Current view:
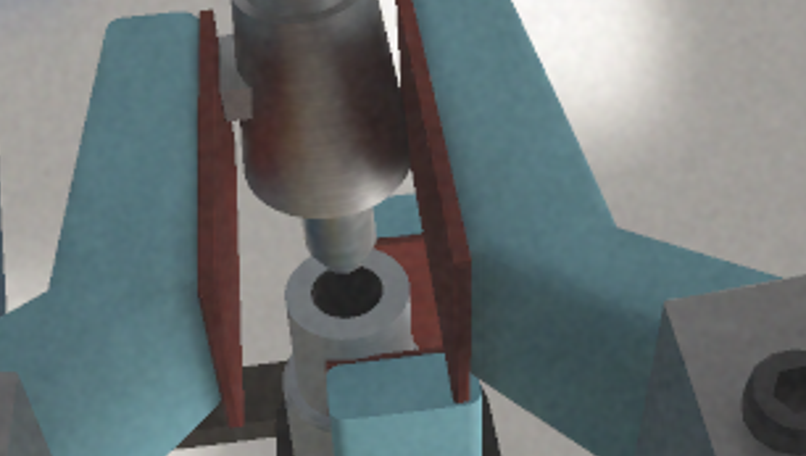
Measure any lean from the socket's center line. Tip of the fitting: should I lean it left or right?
Left.
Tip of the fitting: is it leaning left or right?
Right.
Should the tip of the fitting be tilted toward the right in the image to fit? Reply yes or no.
no
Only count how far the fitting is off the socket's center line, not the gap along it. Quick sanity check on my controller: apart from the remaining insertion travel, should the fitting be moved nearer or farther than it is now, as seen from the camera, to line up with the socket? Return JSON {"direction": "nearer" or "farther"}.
{"direction": "farther"}
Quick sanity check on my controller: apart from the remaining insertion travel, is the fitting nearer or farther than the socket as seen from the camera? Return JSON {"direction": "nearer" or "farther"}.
{"direction": "nearer"}
